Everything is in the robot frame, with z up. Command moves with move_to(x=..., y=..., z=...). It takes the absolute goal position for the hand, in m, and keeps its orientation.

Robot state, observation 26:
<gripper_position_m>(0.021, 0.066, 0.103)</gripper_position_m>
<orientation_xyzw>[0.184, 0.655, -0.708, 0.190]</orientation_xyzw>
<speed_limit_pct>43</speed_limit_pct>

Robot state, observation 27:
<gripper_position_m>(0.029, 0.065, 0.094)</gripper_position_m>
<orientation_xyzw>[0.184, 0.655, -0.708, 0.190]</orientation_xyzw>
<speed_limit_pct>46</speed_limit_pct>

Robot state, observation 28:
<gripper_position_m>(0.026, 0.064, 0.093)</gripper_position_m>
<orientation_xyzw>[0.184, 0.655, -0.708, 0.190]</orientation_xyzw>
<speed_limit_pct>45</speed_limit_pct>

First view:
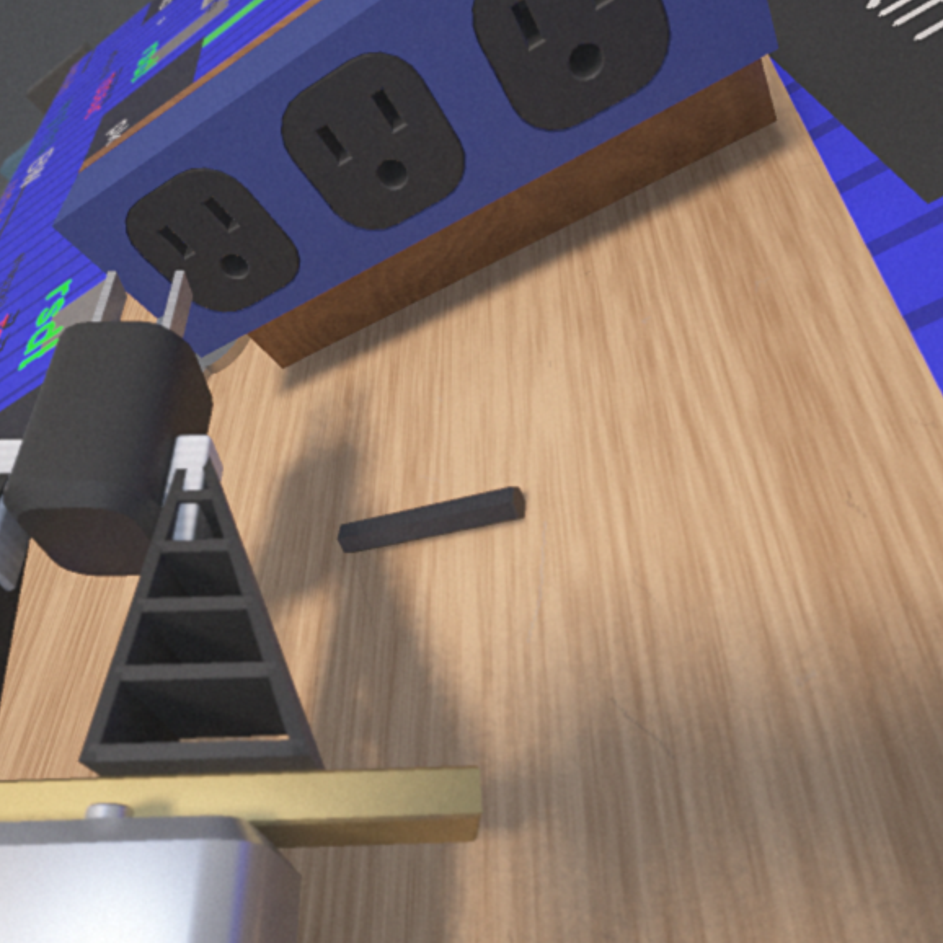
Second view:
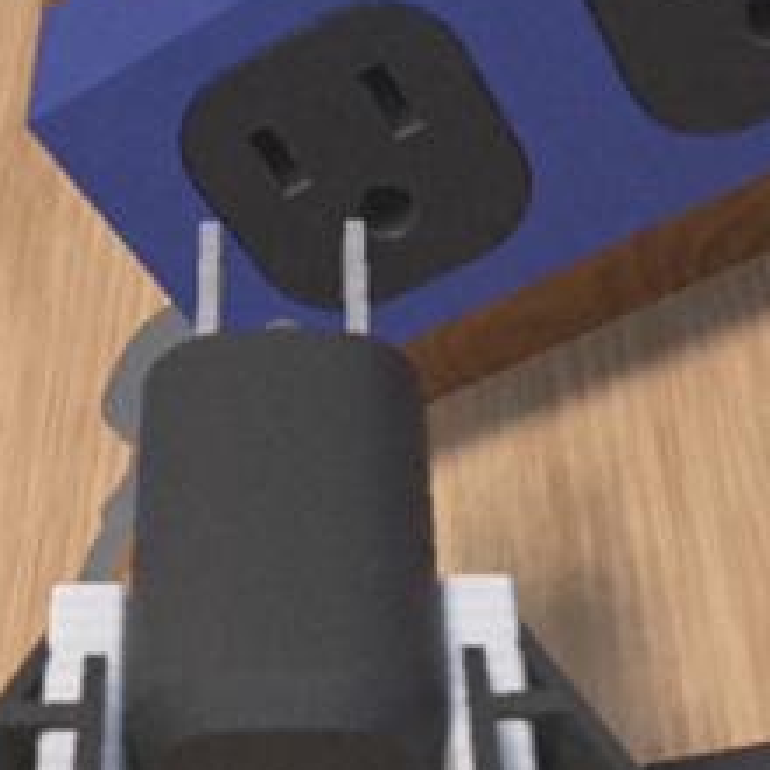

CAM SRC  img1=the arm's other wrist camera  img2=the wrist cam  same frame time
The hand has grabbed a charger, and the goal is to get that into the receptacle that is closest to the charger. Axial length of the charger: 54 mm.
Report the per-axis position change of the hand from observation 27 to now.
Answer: (-0.003, -0.001, -0.001)
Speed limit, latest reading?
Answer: 45%
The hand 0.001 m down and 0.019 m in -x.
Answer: move_to(x=0.007, y=0.064, z=0.092)
